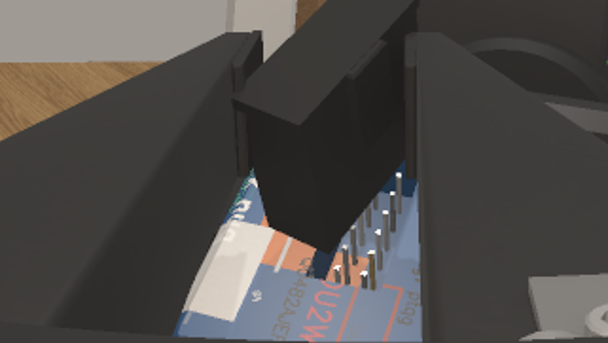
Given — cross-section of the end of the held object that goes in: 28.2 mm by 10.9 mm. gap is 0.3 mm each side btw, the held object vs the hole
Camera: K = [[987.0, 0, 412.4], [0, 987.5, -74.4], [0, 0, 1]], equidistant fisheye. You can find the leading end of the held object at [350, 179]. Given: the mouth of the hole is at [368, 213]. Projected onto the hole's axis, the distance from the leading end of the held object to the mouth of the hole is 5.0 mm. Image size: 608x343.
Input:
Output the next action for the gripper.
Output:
Swing the held object's back end 4° right, pivoting on its leading end. Roll it 17° counterclockwise, as seen from its back end. Shift the held object 2.5 mm right and 2.8 mm to the near side. Then slide it straight in.
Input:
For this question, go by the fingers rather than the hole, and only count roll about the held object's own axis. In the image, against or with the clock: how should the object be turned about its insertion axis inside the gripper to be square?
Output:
against the clock
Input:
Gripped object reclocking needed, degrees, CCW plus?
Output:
+31°
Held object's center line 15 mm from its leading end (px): [339, 109]
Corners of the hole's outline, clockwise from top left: [359, 144], [425, 156], [380, 292], [305, 276]
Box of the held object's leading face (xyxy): [268, 112, 426, 255]
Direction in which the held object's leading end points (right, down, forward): [0.07, 0.83, 0.55]
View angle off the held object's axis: 43°
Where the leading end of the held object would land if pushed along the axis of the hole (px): [352, 200]
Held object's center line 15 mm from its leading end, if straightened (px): [346, 108]
